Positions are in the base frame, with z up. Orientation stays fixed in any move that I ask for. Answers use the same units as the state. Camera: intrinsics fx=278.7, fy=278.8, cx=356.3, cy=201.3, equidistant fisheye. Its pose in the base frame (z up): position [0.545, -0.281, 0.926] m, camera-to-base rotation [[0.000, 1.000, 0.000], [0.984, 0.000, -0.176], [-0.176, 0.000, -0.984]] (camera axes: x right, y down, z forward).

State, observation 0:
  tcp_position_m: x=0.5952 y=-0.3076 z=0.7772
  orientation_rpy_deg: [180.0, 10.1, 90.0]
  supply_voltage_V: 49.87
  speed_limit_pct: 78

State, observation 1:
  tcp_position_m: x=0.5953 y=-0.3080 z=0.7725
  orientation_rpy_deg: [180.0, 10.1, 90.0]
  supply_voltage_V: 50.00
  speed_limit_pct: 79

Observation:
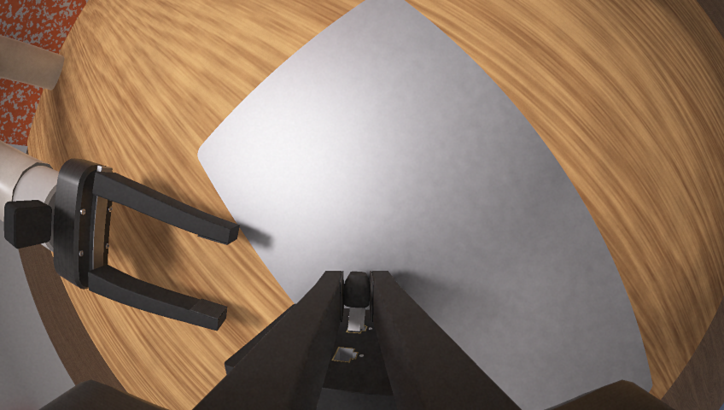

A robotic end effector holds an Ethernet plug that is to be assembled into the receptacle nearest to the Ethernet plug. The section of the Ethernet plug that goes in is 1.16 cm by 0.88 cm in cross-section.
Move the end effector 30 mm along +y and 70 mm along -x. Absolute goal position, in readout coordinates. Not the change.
x=0.5253 y=-0.2780 z=0.7725
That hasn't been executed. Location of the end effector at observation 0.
x=0.5952 y=-0.3076 z=0.7772
